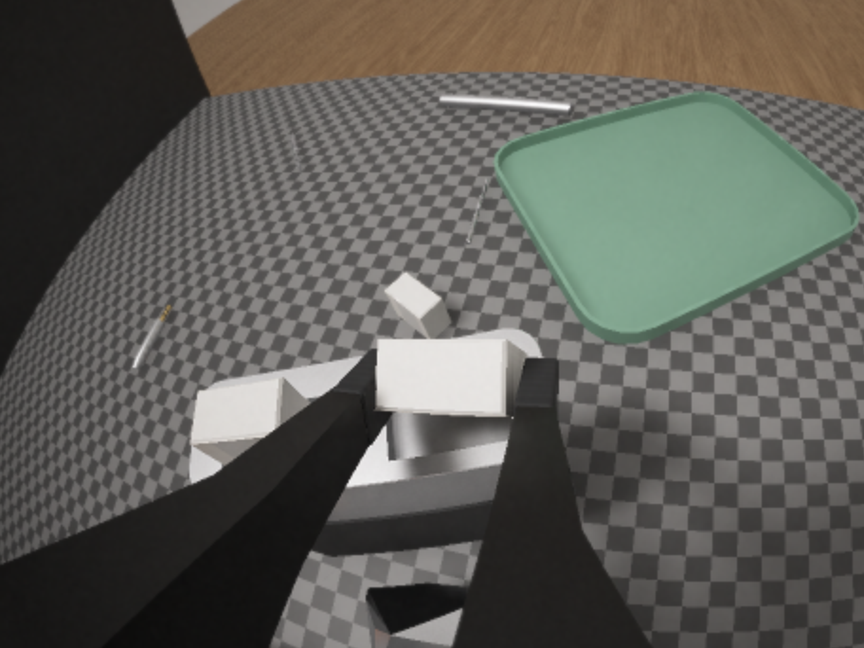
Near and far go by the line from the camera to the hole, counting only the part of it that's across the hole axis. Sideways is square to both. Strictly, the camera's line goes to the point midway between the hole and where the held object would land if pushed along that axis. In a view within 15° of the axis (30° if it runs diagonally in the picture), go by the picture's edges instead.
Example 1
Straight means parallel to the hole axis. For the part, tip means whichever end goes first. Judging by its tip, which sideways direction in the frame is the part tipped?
Right
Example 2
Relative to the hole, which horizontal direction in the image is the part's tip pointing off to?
Right
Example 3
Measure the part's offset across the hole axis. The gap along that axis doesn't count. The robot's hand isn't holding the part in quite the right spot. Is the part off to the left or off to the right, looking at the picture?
It's off to the right.
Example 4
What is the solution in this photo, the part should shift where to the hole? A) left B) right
A
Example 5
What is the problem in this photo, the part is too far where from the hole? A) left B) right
B
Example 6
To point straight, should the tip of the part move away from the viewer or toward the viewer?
toward
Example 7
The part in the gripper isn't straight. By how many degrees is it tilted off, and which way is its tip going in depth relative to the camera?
16°, tip away from the camera
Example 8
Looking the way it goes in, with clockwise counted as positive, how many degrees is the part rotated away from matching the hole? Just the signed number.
+14
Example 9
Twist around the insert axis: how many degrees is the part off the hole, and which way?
14°, clockwise
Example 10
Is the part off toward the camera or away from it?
away
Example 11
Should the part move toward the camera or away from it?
toward
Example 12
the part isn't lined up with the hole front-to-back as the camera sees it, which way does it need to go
forward, toward the camera
